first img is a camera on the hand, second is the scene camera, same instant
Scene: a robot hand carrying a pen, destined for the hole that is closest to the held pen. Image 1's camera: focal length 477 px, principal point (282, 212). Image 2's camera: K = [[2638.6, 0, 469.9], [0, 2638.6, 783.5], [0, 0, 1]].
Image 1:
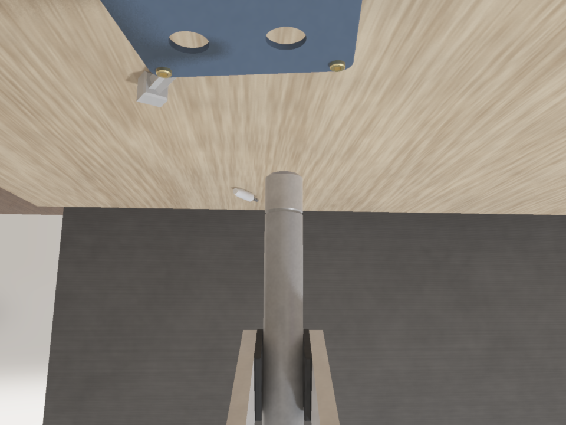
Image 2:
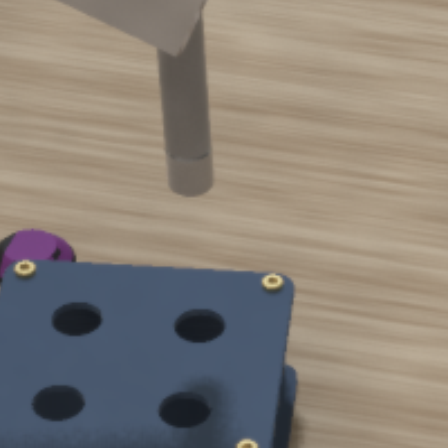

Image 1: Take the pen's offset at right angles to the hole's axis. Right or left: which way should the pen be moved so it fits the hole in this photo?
right
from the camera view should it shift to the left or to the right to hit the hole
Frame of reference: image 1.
to the right
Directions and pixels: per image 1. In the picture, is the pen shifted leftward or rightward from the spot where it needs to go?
It's shifted leftward.
